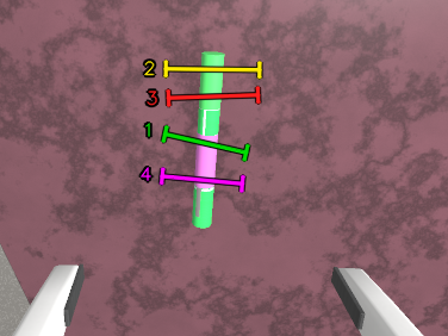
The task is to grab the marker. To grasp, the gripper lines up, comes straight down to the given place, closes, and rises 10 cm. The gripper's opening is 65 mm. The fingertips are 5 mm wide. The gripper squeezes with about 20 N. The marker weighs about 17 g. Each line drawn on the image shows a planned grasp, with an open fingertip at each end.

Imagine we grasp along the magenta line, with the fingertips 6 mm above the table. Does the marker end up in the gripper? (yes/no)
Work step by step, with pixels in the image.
Open fingertips: (162, 176) and (242, 183)
Way in: clear.
The fingers overlap it by 10 mm from their tips.
Width at the pads: 15 mm
Once gripped, the pads press on it head-on.
Weight: about 17 g
Center of mass: (206, 144), 32 mm horizontally from the middle of where it's gripped
The pads can hold that.
Answer: yes
